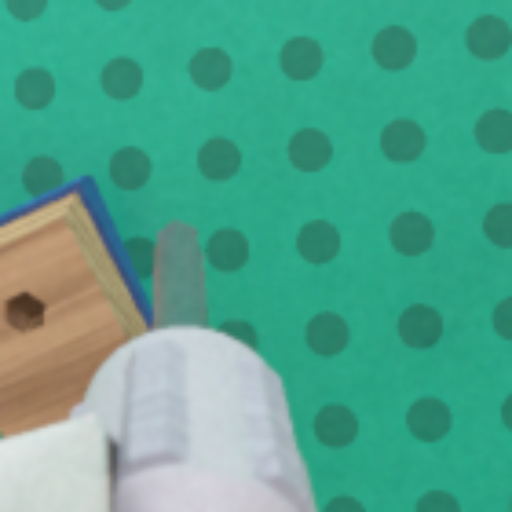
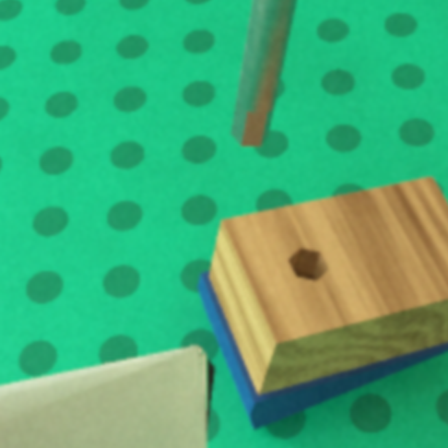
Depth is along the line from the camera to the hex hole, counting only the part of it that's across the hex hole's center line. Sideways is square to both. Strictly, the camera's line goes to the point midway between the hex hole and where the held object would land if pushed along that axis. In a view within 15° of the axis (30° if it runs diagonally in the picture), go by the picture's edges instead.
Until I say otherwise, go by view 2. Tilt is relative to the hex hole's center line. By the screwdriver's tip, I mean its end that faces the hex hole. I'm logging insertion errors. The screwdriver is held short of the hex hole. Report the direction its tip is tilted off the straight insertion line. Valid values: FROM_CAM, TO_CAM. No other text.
TO_CAM

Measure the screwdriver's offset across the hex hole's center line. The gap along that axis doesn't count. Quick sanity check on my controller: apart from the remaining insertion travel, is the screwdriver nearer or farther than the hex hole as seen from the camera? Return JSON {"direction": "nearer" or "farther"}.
{"direction": "farther"}

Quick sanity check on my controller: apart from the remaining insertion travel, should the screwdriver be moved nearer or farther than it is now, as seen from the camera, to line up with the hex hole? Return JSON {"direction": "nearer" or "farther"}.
{"direction": "nearer"}

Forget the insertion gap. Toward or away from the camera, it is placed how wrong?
Too far away from the camera

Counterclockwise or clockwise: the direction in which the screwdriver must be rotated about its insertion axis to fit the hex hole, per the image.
clockwise

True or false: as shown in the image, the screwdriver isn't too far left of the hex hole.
False

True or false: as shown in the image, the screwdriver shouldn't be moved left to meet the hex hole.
True

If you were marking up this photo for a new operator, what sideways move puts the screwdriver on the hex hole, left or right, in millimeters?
Right, 18 mm

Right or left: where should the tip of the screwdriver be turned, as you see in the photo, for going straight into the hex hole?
left
